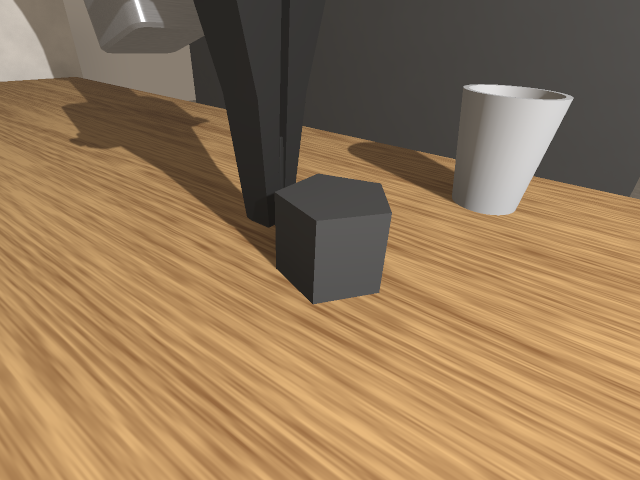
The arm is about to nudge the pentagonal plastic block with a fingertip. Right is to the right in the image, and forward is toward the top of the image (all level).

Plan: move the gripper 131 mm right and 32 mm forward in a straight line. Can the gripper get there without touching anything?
No
